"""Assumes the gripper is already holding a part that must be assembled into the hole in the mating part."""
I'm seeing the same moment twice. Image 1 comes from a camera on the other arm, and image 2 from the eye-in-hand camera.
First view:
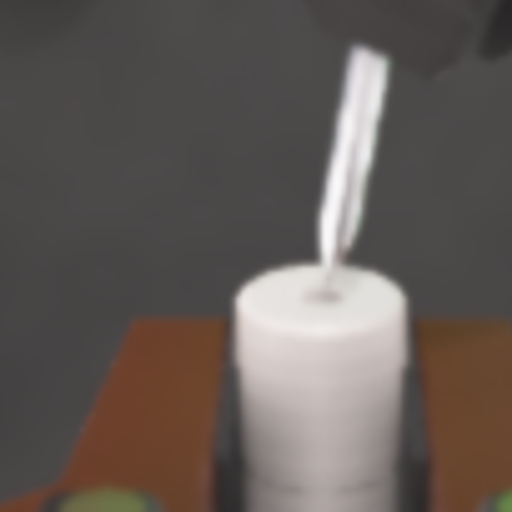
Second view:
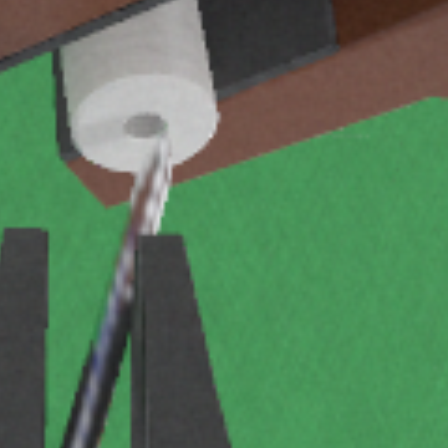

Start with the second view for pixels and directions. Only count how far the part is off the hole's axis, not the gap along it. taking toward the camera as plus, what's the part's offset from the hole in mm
+1.1 mm
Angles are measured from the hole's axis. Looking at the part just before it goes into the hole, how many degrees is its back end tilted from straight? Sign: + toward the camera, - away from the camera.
+3.4°
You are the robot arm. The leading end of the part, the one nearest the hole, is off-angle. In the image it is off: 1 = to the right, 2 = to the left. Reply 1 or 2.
1
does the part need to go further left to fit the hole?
yes
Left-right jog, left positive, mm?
1.5 mm
